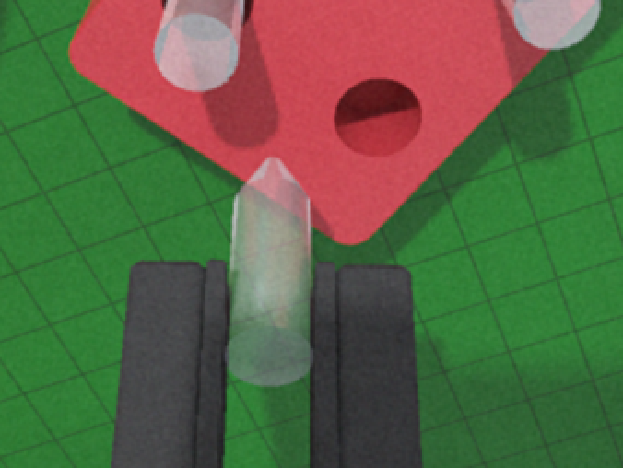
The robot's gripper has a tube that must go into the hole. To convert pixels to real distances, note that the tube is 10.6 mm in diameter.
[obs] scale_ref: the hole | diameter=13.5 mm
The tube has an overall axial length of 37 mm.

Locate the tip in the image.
(273, 164)

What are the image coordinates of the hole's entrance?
(378, 118)

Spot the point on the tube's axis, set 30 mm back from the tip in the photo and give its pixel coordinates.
(270, 314)

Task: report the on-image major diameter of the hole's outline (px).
89 px

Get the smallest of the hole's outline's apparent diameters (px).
78 px

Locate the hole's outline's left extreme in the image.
(333, 121)

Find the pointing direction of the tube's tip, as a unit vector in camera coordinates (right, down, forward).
[0.00, -0.60, 0.80]

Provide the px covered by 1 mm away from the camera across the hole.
5.9

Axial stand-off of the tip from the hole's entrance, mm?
8.1 mm

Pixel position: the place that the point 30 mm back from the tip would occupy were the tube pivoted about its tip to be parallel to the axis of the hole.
(269, 286)

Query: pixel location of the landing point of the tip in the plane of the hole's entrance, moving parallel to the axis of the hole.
(273, 138)

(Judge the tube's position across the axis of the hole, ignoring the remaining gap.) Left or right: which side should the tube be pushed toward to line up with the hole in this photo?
right

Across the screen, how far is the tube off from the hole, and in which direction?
16.1 mm to the left

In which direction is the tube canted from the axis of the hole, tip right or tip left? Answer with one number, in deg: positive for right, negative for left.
1

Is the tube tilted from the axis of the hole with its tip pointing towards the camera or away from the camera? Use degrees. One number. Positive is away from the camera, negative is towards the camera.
-9

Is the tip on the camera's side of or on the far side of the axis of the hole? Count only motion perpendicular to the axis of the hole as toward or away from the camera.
far side

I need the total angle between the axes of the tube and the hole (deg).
9°
